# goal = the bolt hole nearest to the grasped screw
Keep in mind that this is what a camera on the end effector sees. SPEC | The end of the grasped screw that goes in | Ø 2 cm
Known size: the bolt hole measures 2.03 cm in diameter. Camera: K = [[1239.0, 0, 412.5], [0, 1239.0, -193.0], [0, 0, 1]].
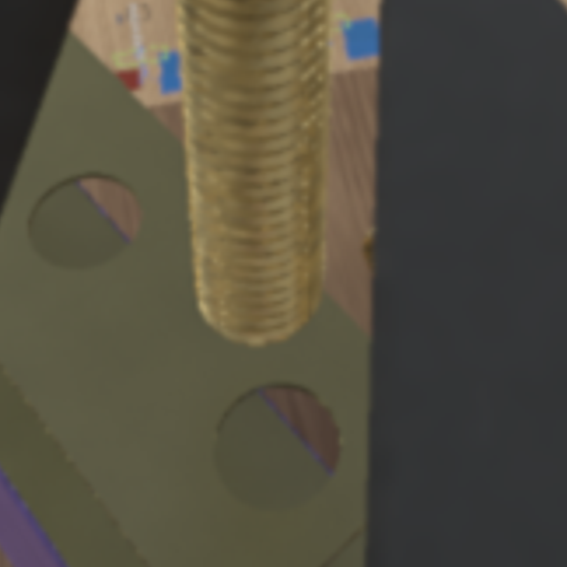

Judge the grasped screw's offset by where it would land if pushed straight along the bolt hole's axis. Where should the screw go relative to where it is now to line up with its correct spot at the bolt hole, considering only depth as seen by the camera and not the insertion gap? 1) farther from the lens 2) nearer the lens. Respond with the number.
2

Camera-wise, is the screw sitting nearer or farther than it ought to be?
farther

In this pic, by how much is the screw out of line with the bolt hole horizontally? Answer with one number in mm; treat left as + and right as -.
+2.5 mm
